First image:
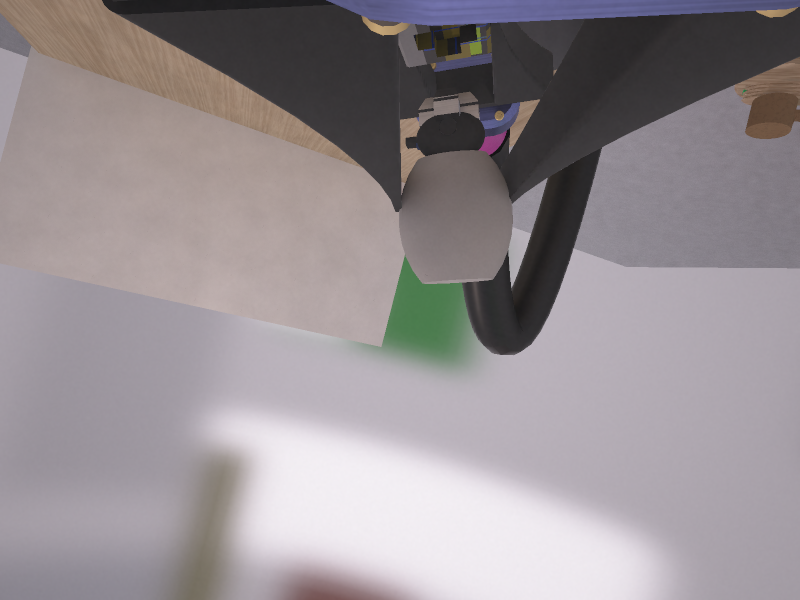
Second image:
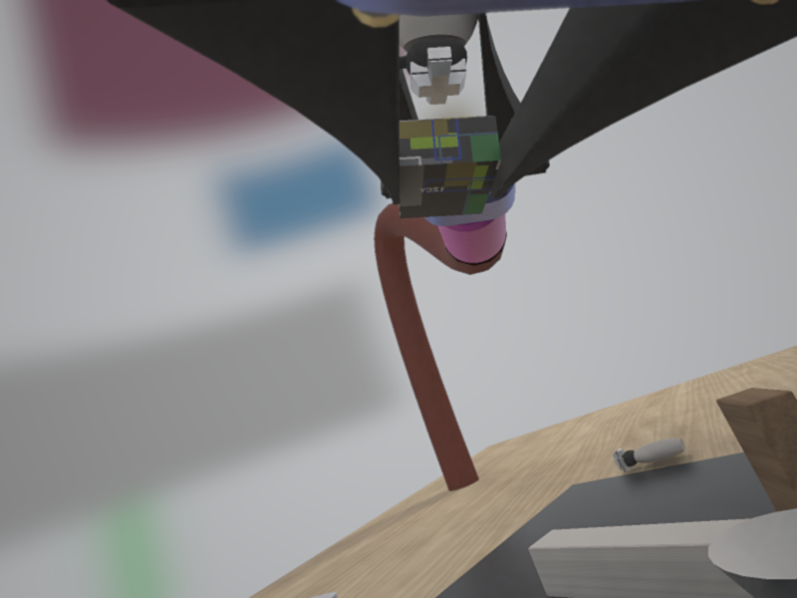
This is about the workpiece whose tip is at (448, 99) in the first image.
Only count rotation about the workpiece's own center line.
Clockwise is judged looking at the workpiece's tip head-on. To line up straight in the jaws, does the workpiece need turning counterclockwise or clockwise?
Counterclockwise
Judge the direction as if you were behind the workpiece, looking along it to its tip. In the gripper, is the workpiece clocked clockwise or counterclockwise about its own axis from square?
Counterclockwise
